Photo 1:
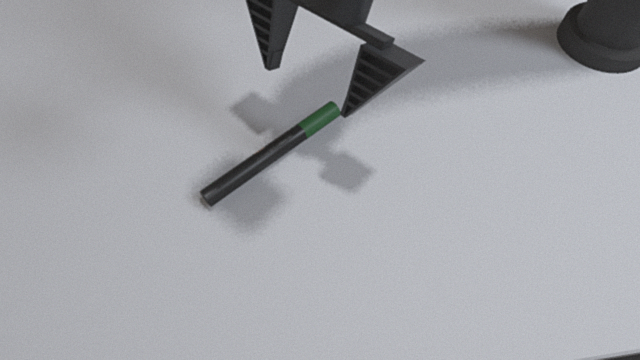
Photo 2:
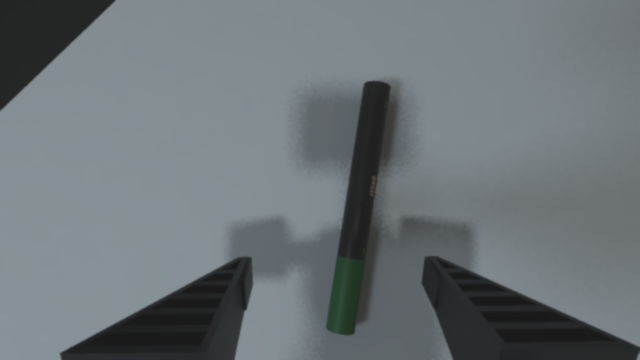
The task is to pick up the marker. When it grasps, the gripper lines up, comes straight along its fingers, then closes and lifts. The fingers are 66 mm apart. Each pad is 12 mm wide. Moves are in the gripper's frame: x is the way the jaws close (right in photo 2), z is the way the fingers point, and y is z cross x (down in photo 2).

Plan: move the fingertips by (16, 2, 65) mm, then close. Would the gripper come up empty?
No.

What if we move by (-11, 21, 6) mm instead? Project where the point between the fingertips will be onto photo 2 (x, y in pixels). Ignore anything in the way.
(311, 304)

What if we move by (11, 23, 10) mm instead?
(361, 301)
